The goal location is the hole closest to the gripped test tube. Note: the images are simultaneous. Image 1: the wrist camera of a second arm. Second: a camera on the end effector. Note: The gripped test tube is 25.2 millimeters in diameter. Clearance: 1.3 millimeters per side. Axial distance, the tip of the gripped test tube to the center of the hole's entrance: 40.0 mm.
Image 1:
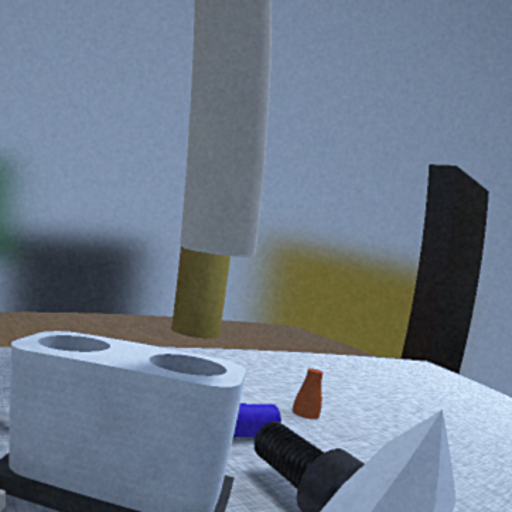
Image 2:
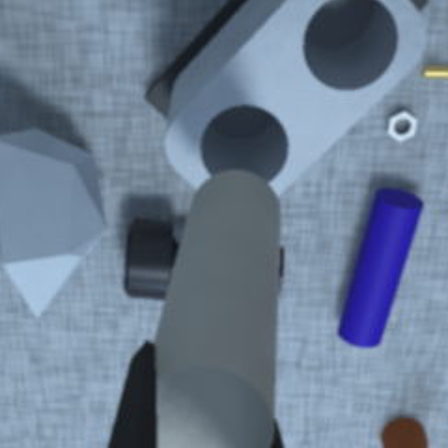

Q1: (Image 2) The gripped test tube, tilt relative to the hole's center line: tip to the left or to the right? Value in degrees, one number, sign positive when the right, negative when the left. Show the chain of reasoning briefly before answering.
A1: Tip at (235, 212)
50 mm back along its center line: (224, 290)
If it were straight, that would be at (238, 301)
The difference has a component of 13.7 px to the left
At about 4.31 px/mm, that's 13.7 / 4.31 = 3.2 mm
Its tail end leans asin(3.2 / 50) = 4° that way, so its tip points to the right
Final answer: 4
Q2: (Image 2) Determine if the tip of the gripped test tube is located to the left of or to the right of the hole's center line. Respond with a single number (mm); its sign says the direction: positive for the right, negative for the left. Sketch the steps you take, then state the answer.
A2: Tip at (235, 212), hole at (244, 148)
Gap along the axis ≈ 40.0 mm
Pushed straight in, it lands at (234, 160)
Its miss has a component of 10.7 px to the left
Scale that way ≈ 3.19 px/mm
Offset = 10.7 / 3.19 = 3.4 mm
Final answer: -3.4
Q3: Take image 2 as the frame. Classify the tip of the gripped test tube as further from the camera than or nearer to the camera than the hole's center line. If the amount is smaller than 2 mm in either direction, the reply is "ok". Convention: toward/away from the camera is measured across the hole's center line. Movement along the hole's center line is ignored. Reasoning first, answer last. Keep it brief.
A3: Image 2: tip at (235, 212), hole at (244, 148)
Image 1: tip at (217, 251), hole at (188, 364)
Let g be the gap along the axis, d the offset away from image 2's camera, and s the offset to the right in image 2
s ≈ -3.4 mm
In image 2 it looks 17.1 mm out along the axis: 0.35 g + 0.94 d + 0.02 s = 17.1
In image 1 it looks 38.8 mm out along the axis: 0.97 g + 0.14 d + 0.19 s = 38.8
Solving: g = 40.2 mm, d = 3.3 mm
Final answer: further
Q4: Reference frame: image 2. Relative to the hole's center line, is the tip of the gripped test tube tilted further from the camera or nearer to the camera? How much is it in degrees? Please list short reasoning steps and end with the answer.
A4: If it were straight, the gripped test tube would be seen about 24° from end-on
It's seen about 21° from end-on
Its tail end leans 24 - 21 = 3° nearer to the camera, so its tip points further from the camera
Final answer: further, 3°
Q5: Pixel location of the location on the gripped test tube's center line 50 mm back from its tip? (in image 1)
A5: (229, 106)
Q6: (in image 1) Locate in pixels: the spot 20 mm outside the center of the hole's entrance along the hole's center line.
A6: (195, 307)
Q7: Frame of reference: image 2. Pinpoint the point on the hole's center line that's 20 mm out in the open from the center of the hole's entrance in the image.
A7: (245, 173)
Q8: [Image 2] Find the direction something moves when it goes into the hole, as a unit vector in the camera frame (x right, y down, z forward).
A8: [0.02, -0.56, 0.83]
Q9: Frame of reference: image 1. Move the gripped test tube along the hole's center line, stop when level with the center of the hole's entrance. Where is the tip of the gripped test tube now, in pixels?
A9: (201, 366)
